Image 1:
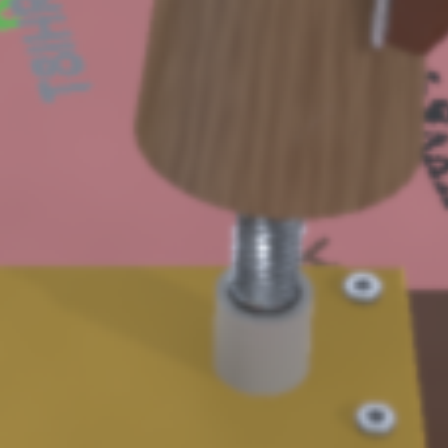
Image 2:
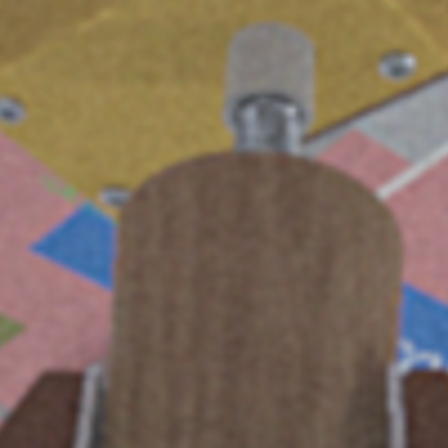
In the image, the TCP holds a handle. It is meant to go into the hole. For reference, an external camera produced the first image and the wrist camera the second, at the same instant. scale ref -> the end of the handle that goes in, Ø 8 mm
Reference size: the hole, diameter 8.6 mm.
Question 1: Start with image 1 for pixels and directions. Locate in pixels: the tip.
x=263, y=288
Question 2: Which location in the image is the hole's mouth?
x=264, y=290
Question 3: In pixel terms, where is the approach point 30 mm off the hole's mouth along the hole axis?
x=272, y=82
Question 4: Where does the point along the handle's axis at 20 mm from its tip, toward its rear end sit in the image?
x=277, y=144
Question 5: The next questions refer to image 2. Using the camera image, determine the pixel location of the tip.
x=267, y=121
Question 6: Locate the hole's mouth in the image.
x=267, y=117
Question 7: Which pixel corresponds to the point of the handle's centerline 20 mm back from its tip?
x=259, y=242
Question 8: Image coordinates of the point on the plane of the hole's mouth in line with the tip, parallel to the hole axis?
x=267, y=118
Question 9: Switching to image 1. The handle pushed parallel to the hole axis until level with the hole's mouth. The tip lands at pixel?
x=263, y=291
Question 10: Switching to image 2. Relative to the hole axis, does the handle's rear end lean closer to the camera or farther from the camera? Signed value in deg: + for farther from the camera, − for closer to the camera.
-5
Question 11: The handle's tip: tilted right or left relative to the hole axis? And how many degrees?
0°
